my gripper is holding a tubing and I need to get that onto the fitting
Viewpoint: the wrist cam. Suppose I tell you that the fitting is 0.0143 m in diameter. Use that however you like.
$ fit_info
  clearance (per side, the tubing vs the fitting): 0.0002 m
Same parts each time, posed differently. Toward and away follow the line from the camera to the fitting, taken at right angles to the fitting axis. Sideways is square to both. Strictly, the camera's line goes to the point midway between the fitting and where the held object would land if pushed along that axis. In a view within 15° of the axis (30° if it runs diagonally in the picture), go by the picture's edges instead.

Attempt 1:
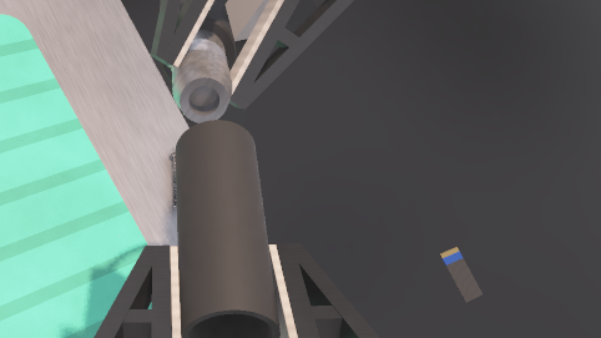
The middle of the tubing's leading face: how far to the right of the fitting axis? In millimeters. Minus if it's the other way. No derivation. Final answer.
1

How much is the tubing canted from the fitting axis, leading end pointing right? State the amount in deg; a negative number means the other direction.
2

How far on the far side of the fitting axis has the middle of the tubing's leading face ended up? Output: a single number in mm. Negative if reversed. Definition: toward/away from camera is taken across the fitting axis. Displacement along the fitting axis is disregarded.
4
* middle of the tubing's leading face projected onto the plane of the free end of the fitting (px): (210, 115)
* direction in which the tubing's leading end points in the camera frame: [-0.03, -0.77, 0.63]
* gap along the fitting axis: 18 mm

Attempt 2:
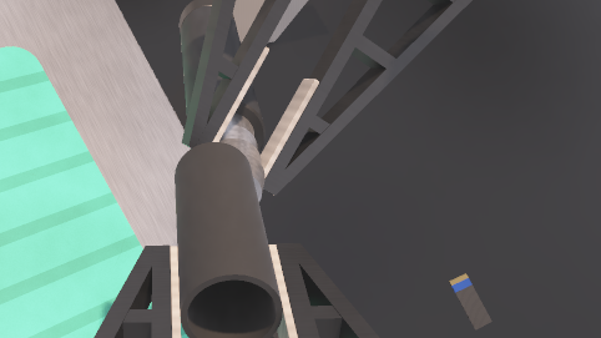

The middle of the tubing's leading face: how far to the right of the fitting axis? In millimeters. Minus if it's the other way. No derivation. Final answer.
-5

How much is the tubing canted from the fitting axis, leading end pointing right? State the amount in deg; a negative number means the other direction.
0

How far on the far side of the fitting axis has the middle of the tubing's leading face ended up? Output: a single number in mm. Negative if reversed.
-7
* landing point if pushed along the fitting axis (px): (212, 169)
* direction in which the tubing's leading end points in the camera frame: [-0.04, -0.58, 0.81]
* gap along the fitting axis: 3 mm

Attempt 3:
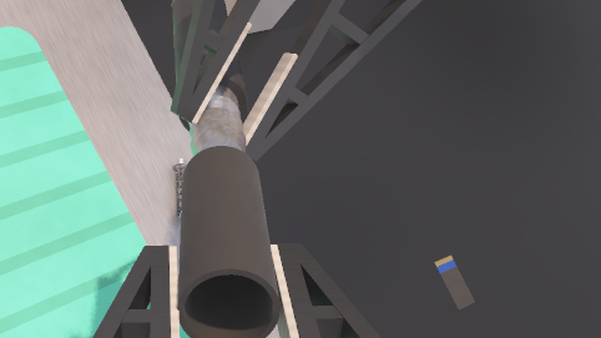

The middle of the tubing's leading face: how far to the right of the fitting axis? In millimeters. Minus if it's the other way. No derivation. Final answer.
-1

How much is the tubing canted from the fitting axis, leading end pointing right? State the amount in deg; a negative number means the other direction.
2

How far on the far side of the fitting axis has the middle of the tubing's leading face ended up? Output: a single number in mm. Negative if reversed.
-6
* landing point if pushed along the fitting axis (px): (214, 137)
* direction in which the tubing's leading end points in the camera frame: [0.01, -0.55, 0.84]
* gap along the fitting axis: 21 mm

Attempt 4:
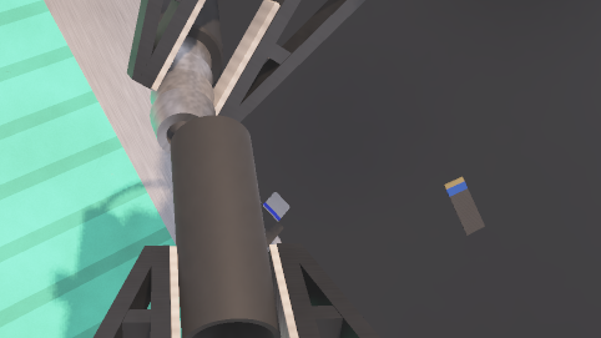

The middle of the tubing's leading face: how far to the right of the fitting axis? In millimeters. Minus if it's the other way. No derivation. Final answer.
6

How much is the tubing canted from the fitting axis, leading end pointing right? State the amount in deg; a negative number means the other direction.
-2

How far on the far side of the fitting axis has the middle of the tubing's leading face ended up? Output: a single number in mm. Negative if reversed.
2
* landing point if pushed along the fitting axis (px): (210, 140)
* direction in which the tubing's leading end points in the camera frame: [-0.06, -0.81, 0.58]
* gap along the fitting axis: 2 mm

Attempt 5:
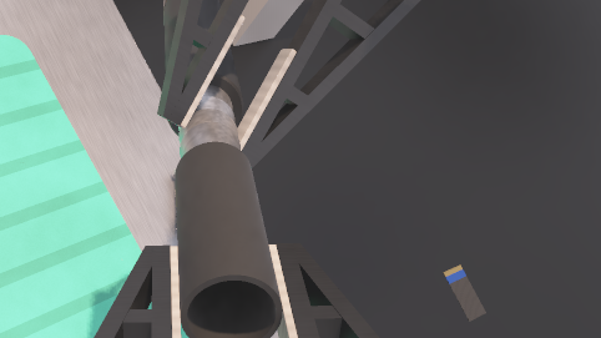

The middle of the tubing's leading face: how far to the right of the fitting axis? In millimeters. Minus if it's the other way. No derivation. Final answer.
0

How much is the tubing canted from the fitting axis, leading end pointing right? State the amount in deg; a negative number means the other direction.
0

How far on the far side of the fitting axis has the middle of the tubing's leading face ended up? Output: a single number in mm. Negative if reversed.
0
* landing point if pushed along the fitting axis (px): (212, 164)
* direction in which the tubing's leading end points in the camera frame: [-0.03, -0.58, 0.81]
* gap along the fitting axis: 5 mm

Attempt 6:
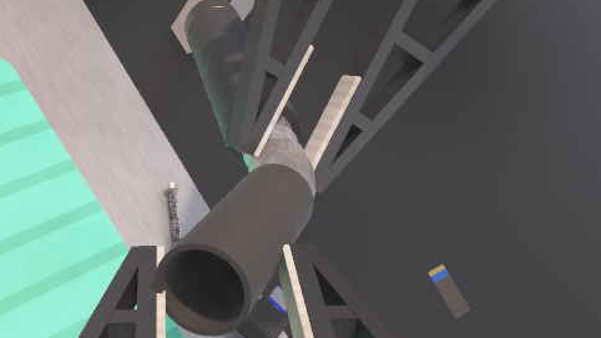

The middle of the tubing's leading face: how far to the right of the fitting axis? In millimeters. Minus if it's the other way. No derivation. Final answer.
-4

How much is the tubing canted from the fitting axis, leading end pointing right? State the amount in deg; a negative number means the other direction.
21

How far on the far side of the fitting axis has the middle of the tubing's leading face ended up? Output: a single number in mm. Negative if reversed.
-3
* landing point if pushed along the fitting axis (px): (271, 190)
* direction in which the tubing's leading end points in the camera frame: [0.37, -0.39, 0.85]
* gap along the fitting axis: 4 mm

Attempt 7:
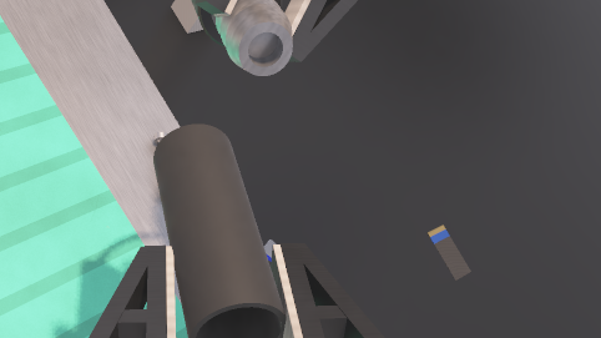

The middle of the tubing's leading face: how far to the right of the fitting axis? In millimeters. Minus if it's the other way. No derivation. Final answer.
-22

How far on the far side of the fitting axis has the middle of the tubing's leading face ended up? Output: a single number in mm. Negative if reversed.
13
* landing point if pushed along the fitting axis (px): (190, 145)
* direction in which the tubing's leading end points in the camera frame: [-0.16, -0.74, 0.66]
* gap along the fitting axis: 5 mm

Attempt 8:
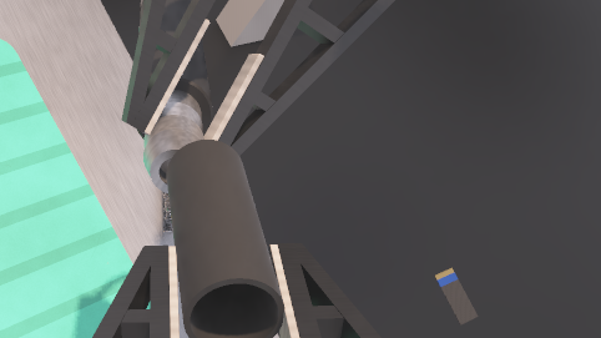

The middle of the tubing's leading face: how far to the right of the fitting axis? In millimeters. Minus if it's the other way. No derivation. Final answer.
6

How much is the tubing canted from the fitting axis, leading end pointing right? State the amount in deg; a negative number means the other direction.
-3
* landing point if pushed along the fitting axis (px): (204, 171)
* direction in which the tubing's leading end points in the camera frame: [-0.08, -0.60, 0.79]
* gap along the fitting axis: 1 mm
